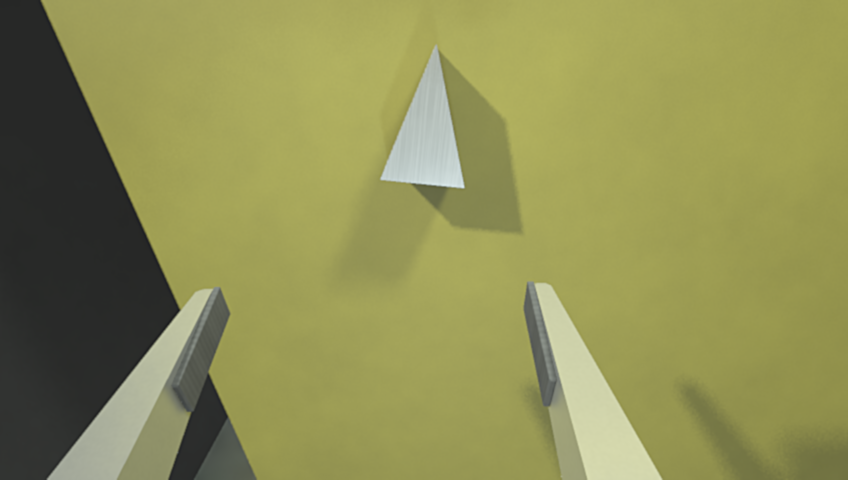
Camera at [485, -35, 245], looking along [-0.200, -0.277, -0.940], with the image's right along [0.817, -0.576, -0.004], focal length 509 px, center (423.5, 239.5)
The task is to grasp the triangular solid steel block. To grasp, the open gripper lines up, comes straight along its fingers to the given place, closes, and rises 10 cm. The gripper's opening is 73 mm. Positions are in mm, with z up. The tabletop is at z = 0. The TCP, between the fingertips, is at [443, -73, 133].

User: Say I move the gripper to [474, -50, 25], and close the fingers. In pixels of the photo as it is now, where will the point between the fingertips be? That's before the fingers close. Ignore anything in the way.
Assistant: [426, 101]

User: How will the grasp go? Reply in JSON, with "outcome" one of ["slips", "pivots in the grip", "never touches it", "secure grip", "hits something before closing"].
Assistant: {"outcome": "secure grip"}

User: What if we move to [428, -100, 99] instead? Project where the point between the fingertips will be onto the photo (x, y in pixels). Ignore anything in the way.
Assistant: [398, 333]

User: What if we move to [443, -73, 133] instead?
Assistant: [375, 298]

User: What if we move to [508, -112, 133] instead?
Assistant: [691, 274]

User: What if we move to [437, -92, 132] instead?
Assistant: [402, 359]

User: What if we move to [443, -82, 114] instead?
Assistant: [399, 290]

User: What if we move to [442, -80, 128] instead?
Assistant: [392, 309]

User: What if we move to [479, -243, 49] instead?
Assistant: [666, 441]

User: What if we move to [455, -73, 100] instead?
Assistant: [417, 226]
